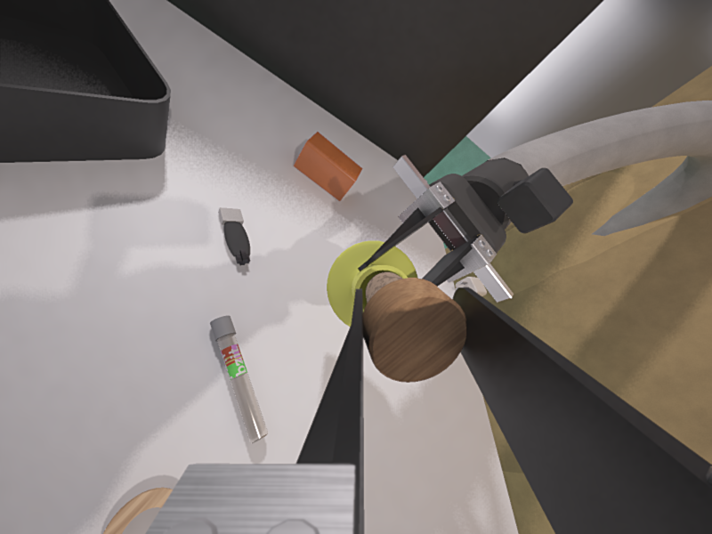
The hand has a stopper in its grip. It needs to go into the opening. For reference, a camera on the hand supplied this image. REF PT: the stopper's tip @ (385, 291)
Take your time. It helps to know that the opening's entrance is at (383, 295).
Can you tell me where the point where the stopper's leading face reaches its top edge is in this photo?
(387, 272)
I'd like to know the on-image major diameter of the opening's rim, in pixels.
50 px
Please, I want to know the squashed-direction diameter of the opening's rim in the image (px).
49 px
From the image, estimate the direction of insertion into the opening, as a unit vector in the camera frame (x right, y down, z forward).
[-0.04, -0.01, 1.00]
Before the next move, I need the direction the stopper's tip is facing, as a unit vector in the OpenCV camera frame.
[-0.18, -0.32, 0.93]
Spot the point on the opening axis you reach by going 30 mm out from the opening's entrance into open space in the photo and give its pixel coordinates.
(396, 304)
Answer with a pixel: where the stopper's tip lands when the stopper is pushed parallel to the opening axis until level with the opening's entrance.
(383, 289)
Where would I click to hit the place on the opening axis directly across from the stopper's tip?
(385, 296)
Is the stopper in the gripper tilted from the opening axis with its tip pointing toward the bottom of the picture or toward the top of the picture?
Up
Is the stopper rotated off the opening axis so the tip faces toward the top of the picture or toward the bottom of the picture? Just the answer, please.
Up
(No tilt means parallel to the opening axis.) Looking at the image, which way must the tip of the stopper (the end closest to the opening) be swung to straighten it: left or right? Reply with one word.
right
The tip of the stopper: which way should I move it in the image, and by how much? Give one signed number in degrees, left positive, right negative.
-8°
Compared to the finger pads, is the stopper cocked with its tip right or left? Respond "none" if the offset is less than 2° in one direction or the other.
Left
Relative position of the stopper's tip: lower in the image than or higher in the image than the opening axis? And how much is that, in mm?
Higher, 2.4 mm
